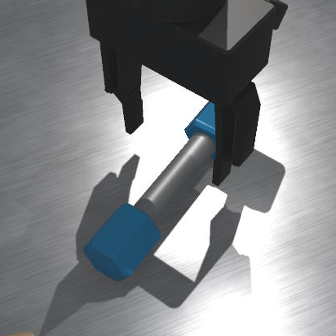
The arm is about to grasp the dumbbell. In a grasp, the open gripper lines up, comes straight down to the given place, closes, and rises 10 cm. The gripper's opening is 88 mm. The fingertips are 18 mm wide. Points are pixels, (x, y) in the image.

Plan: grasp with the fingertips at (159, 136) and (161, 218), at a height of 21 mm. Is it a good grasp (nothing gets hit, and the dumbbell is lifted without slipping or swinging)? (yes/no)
no
